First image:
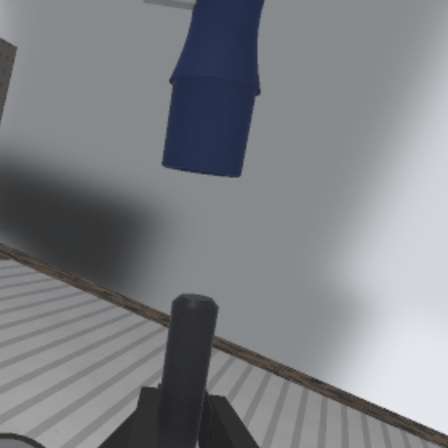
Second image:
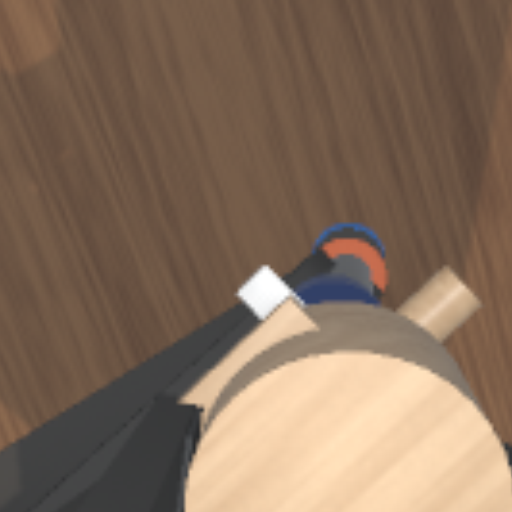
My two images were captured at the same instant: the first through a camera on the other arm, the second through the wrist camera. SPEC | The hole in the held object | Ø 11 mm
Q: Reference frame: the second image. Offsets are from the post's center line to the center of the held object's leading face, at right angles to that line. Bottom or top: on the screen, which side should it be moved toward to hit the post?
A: bottom
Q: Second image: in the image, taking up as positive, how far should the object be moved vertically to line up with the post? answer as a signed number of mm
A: -2.1 mm
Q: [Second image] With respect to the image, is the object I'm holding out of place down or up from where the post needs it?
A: up
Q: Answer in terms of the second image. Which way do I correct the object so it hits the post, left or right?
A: right
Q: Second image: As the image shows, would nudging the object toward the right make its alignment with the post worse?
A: No
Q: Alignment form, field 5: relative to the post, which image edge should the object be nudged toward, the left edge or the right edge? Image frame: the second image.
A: Right edge
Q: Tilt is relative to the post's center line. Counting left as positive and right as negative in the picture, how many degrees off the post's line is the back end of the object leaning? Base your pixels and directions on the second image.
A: -2°
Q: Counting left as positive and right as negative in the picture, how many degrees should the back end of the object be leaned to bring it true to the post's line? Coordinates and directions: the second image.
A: 2°
